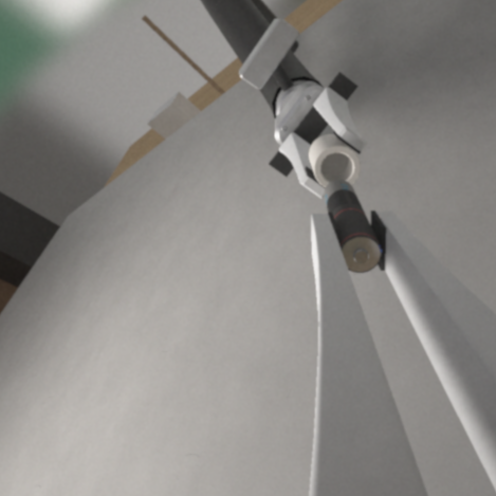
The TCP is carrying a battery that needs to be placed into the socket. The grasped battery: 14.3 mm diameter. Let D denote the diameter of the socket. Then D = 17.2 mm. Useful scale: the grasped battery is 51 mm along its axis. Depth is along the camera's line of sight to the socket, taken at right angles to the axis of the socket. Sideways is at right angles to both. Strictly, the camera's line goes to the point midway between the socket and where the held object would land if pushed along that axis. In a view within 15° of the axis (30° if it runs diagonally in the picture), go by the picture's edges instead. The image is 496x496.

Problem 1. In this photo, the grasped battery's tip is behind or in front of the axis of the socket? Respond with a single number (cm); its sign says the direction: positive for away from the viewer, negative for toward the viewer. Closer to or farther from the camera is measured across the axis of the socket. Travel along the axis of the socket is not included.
0.2

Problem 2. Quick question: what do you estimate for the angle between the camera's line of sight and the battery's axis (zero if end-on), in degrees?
25

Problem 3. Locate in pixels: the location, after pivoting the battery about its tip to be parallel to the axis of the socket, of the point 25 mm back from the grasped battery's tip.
(350, 217)

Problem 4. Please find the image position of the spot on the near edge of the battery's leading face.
(332, 180)

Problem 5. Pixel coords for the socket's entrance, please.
(337, 168)

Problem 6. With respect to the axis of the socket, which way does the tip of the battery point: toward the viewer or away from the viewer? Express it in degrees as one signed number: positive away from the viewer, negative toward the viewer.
-1

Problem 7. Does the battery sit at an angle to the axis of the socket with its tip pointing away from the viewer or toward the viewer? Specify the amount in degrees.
1 deg toward

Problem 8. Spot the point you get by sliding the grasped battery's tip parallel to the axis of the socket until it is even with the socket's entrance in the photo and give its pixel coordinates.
(330, 175)

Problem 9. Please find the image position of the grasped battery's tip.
(339, 193)

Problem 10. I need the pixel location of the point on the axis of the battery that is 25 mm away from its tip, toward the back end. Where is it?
(347, 218)

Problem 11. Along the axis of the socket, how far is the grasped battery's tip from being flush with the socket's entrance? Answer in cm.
2.6 cm

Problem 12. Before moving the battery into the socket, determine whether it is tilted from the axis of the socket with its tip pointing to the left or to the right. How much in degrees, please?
3 deg right

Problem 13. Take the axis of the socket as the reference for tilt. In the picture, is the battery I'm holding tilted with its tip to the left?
No
